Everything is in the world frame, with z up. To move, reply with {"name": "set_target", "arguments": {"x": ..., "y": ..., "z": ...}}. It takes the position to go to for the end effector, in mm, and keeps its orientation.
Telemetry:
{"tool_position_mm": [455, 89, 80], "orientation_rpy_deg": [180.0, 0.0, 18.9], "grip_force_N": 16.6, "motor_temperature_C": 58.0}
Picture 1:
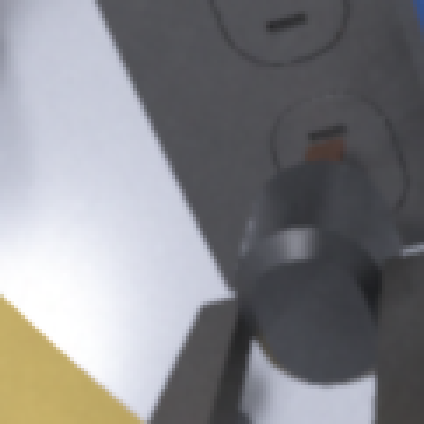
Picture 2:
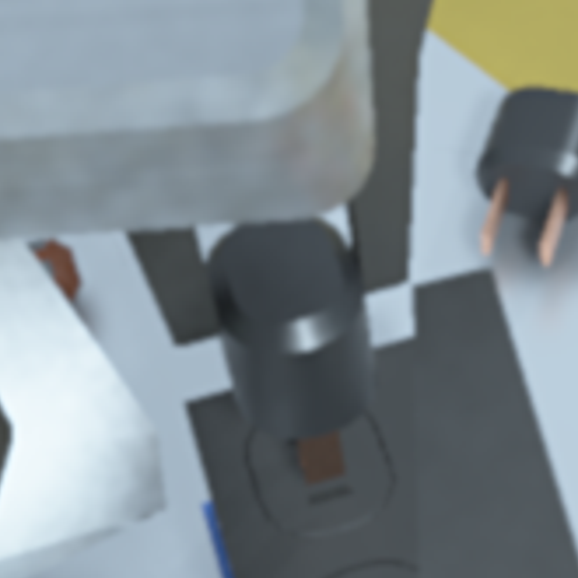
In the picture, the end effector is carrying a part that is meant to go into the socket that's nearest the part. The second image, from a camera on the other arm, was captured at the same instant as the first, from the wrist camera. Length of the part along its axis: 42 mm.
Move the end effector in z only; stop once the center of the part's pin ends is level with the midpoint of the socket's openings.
{"name": "set_target", "arguments": {"x": 455, "y": 89, "z": 75}}

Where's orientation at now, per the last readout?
[180.0, 0.0, 18.9]
